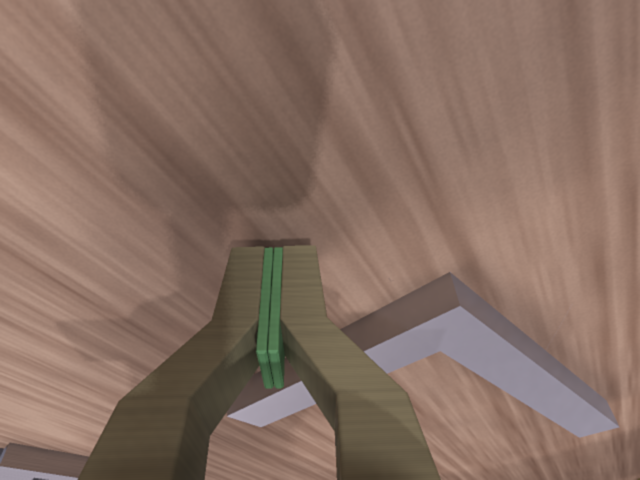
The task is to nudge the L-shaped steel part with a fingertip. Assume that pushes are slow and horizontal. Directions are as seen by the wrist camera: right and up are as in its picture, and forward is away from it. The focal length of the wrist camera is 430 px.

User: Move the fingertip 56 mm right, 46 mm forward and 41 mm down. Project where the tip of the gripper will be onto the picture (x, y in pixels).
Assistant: (441, 370)

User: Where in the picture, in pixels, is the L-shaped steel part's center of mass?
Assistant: (449, 372)

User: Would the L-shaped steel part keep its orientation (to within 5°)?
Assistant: Yes

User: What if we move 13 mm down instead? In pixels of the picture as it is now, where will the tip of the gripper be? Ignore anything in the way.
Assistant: (276, 319)
